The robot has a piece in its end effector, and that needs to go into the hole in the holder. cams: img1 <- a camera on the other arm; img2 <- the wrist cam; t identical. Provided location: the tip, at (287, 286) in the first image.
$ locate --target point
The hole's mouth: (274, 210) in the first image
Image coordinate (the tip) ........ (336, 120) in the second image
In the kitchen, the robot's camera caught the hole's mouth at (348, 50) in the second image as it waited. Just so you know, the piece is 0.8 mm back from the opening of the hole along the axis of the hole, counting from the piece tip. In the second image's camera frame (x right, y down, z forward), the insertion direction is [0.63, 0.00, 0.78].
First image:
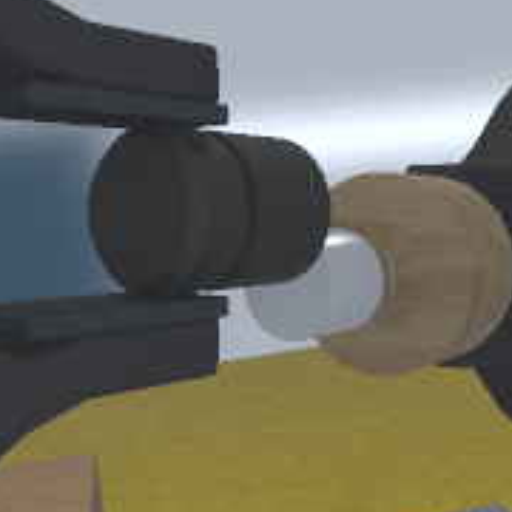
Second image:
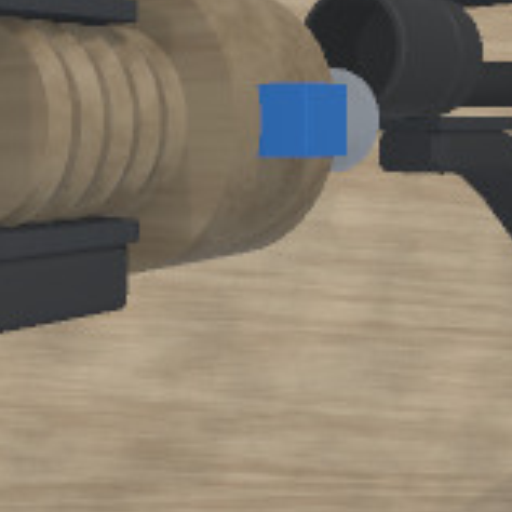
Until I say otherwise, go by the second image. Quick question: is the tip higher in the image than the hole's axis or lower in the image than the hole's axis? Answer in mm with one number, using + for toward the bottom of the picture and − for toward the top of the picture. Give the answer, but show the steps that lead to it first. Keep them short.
Tip at (336, 120), hole at (348, 50)
Gap along the axis ≈ 0.8 mm
Pushed straight in, it lands at (339, 120)
Its miss has a component of 70.3 px toward the bottom of the picture
Scale that way ≈ 6.77 px/mm
Offset = 70.3 / 6.77 = 10.4 mm
Answer: 10.4
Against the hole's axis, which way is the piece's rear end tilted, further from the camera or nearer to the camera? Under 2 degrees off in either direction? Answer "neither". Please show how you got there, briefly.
Tip at (336, 120)
50 mm back along its center line: (86, 121)
If it were straight, that would be at (57, 121)
The difference has a component of 27.3 px nearer to the camera
At about 5.86 px/mm, that's 27.3 / 5.86 = 4.7 mm
Its rear end leans asin(4.7 / 50) = 5° that way, so its tip points further from the camera
Answer: nearer
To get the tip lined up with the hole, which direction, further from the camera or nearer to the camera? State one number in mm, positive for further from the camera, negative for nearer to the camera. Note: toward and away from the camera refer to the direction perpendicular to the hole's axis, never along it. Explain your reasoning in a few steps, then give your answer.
Tip at (336, 120), hole at (348, 50)
Gap along the axis ≈ 0.8 mm
Pushed straight in, it lands at (339, 120)
Its miss has a component of 5.3 px further from the camera
Scale that way ≈ 5.41 px/mm
Offset = 5.3 / 5.41 = 1.0 mm
Answer: -1.0
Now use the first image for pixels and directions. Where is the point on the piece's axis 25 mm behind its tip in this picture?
(374, 274)
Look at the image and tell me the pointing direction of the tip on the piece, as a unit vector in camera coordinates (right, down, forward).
[-0.46, 0.01, -0.89]
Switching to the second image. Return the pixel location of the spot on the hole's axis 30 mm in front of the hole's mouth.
(203, 37)
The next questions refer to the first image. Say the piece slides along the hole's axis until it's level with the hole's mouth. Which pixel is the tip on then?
(283, 287)
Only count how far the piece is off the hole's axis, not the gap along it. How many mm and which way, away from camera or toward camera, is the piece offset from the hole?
0.9 mm toward the camera.
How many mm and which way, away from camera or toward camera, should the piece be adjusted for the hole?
0.9 mm away from the camera.
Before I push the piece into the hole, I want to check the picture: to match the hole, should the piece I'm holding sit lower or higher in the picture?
higher
